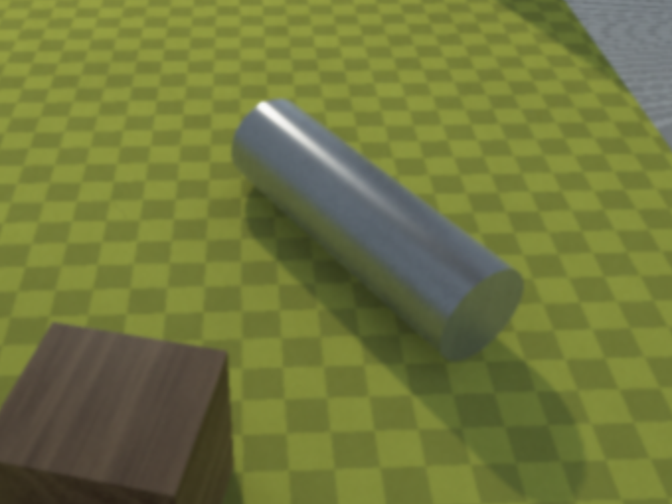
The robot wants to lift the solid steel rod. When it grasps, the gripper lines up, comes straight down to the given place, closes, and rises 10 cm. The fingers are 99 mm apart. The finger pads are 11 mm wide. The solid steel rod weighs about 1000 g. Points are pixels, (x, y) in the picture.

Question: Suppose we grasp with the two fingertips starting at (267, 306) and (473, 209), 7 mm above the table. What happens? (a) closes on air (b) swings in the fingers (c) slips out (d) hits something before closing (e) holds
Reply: e
